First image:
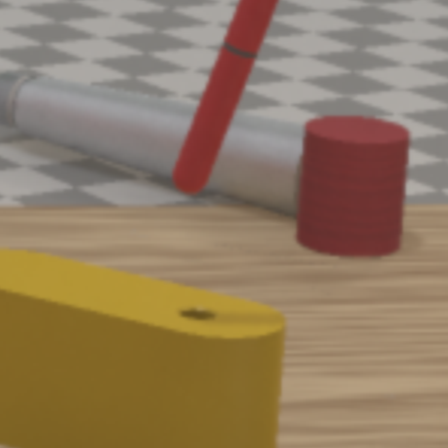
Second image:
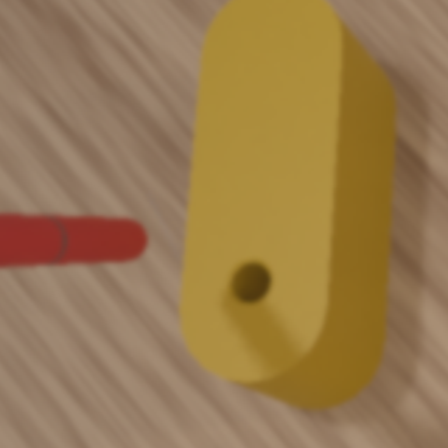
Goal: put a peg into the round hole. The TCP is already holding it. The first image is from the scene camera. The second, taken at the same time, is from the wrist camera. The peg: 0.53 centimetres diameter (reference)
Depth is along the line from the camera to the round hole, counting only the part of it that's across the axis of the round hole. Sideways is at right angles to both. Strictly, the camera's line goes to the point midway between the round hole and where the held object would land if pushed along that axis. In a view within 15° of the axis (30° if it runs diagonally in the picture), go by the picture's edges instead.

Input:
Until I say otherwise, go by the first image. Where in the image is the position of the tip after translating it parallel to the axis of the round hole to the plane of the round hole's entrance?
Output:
(175, 321)
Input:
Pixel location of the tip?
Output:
(184, 191)
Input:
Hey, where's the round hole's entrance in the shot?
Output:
(196, 312)
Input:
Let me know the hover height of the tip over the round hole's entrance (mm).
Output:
20 mm
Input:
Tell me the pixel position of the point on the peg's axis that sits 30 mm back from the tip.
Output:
(257, 4)
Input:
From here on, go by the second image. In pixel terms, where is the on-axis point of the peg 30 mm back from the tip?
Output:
(5, 240)
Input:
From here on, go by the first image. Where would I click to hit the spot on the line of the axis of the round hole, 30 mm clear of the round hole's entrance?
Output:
(211, 116)
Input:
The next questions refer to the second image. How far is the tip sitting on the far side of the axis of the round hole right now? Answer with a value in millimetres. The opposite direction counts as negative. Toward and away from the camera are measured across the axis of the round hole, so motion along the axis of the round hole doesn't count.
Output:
5
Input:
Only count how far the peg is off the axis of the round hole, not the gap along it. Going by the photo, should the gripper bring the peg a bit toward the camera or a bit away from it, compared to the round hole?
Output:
A bit toward the camera, 5 mm.
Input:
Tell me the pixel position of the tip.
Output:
(133, 239)
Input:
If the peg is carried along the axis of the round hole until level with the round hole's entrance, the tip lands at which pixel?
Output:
(207, 280)
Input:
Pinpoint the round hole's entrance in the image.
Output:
(249, 281)
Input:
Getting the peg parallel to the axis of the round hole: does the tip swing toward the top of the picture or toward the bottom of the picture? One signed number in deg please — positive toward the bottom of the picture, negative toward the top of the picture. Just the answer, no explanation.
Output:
11
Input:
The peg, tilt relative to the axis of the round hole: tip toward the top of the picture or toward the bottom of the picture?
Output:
Up
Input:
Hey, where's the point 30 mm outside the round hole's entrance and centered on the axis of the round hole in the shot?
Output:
(138, 216)
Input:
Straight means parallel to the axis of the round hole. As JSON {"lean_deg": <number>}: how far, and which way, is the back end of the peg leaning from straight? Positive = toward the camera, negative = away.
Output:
{"lean_deg": 13}
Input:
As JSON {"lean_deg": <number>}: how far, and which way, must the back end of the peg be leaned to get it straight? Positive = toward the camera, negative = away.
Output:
{"lean_deg": -13}
